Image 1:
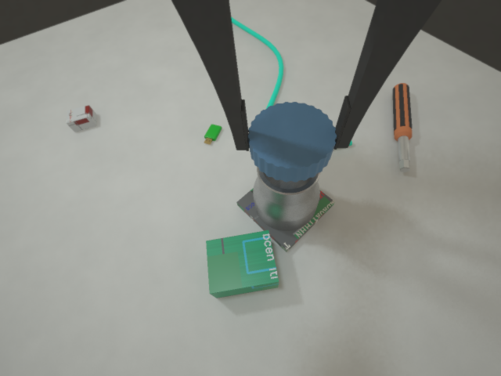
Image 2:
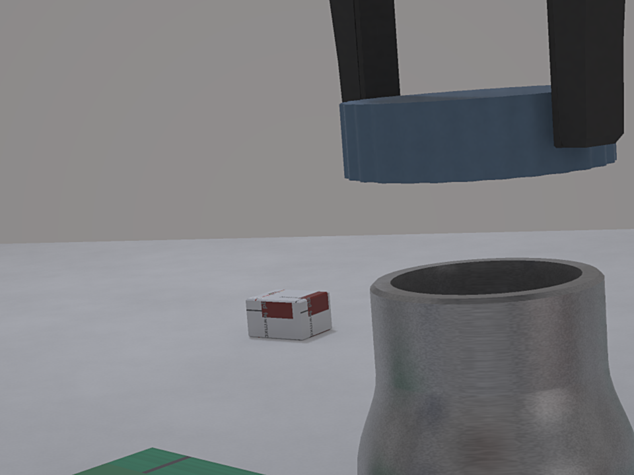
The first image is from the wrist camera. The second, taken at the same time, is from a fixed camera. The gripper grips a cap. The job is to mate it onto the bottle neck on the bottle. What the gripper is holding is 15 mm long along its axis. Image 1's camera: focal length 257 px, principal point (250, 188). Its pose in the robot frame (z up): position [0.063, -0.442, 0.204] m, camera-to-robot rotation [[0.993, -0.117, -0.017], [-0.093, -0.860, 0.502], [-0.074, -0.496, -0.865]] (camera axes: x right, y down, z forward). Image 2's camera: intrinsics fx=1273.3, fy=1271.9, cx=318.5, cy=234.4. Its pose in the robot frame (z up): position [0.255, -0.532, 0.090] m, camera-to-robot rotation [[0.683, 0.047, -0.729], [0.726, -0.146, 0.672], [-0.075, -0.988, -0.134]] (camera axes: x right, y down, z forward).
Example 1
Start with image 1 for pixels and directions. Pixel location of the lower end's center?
(290, 147)

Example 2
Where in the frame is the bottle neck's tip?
(288, 166)

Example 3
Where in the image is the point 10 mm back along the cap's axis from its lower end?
(291, 137)

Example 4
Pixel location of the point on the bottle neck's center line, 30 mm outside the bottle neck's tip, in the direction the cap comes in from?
(290, 139)

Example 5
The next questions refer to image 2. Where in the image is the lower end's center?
(478, 167)

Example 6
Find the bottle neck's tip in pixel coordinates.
(485, 276)

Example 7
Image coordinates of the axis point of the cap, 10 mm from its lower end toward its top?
(475, 117)

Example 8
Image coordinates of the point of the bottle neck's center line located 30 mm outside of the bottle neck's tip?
(476, 128)

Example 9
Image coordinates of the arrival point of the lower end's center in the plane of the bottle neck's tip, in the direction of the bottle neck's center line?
(485, 276)

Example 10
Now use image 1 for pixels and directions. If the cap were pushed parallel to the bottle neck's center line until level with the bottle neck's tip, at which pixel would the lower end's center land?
(288, 166)

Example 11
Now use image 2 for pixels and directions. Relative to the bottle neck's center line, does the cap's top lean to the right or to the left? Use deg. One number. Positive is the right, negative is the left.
0

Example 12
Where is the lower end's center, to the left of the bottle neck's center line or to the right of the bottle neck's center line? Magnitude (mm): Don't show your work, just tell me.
left, 0.1 mm

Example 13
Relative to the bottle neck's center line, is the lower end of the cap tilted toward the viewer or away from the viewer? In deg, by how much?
0°
